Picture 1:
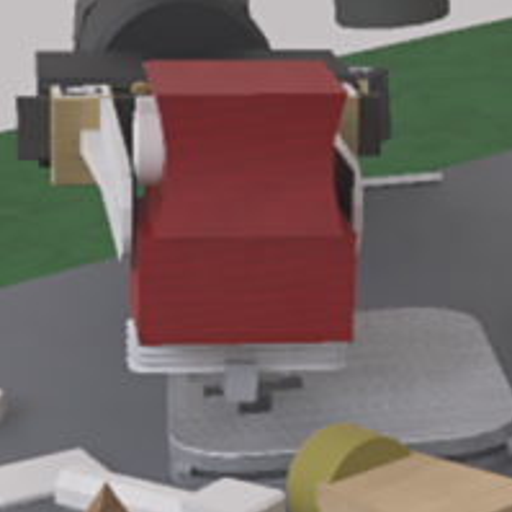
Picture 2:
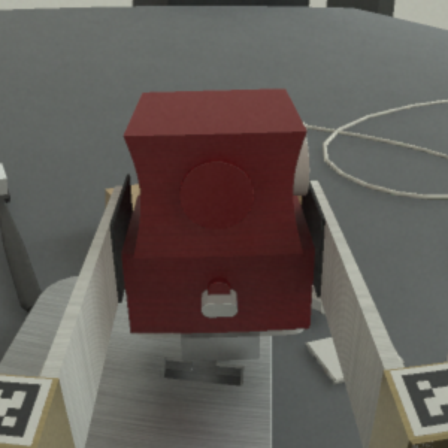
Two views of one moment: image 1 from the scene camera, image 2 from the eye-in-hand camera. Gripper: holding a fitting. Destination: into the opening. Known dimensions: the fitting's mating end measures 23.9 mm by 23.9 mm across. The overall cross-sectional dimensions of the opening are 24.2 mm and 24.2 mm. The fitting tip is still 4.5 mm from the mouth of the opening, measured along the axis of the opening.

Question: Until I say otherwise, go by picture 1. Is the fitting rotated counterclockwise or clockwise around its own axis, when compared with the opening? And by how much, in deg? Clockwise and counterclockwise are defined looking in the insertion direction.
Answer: counterclockwise, 5°
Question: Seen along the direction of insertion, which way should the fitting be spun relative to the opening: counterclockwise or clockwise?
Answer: It should be spun clockwise.
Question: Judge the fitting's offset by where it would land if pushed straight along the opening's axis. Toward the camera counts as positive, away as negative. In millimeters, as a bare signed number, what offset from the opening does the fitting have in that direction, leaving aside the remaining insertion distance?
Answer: 4.6
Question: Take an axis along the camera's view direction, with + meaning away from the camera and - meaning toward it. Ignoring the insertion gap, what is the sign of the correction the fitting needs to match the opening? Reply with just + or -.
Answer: +
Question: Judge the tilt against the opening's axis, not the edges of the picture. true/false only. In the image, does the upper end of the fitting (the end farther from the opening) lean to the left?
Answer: false
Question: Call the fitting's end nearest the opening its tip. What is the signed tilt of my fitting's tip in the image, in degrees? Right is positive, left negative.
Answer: -6°
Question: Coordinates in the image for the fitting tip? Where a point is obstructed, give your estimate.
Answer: (235, 386)
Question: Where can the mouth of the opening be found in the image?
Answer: (254, 396)
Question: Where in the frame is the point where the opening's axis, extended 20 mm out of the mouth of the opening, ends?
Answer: (247, 320)
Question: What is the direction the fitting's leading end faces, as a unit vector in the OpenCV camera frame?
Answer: [-0.01, 0.96, 0.30]
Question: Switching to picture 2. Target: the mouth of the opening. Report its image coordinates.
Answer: (204, 356)
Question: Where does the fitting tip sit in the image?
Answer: (220, 338)
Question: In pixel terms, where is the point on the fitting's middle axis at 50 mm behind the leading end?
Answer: (216, 201)
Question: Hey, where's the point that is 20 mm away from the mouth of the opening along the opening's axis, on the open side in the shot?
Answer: (209, 307)
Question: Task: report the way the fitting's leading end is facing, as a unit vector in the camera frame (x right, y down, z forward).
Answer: [0.03, 0.96, 0.27]
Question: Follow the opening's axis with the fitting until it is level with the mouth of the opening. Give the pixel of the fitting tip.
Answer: (219, 348)
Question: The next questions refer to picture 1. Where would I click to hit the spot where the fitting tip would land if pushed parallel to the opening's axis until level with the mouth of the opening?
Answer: (237, 403)
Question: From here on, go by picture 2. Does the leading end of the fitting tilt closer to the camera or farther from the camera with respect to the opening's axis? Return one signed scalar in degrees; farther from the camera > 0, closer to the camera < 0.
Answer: 0
